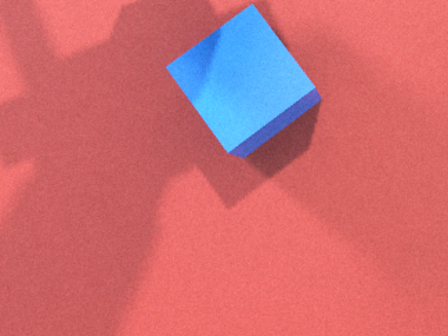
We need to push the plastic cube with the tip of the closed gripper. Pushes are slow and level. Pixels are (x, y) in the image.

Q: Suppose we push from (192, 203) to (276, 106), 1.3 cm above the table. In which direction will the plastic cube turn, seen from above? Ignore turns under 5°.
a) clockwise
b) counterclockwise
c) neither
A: b
